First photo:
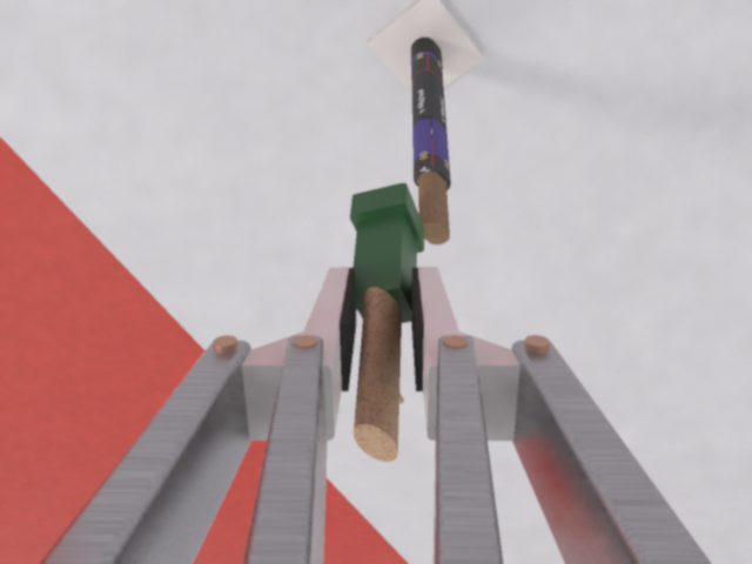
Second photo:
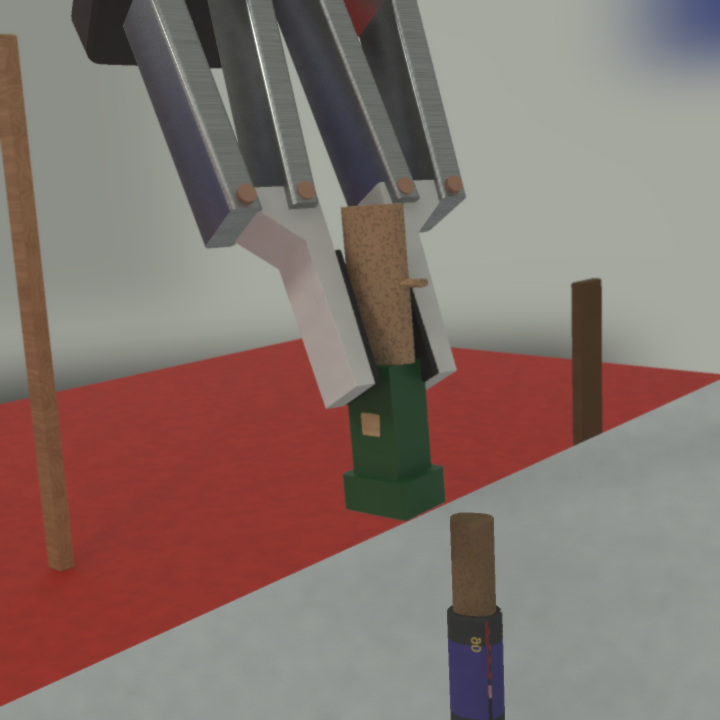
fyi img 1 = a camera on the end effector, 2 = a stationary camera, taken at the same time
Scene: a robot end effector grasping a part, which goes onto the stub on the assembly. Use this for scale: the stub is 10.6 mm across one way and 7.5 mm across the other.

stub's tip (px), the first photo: (434, 233)
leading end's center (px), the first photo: (389, 212)
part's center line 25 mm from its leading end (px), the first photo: (385, 276)
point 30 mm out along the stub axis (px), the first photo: (438, 311)
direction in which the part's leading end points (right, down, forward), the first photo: [0.05, -0.75, 0.66]
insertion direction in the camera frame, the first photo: [0.03, -0.77, 0.64]
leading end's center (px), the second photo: (395, 505)
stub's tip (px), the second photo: (471, 517)
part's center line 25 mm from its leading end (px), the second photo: (387, 406)
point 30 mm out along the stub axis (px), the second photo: (468, 397)
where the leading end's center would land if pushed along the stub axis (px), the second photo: (396, 517)
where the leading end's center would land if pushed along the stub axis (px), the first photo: (389, 205)

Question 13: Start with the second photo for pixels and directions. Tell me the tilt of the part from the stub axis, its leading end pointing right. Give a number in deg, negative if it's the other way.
+2

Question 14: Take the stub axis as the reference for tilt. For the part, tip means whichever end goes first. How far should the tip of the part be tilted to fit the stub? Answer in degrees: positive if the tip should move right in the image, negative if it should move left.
-2°

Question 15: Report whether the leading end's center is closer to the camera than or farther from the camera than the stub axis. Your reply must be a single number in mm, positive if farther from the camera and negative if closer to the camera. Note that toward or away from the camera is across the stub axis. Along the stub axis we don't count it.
+1.9

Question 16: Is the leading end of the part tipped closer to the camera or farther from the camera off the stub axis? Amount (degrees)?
0°

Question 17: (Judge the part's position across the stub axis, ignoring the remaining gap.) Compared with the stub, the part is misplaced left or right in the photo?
Left

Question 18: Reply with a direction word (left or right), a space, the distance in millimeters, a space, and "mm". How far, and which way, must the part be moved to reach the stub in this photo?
right 18.3 mm

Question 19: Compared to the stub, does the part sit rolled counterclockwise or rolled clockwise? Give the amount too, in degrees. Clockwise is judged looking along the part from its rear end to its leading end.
21° clockwise

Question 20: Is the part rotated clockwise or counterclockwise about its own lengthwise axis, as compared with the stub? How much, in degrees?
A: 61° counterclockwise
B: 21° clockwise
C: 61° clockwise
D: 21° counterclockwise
B

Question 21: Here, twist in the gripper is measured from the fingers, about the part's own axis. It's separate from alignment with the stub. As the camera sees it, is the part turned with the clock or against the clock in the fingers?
against

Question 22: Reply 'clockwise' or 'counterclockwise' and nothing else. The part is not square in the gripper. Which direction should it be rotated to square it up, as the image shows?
clockwise

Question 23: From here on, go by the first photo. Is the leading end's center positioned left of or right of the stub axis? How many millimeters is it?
13.6 mm left

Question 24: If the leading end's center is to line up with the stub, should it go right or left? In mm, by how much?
13.6 mm right
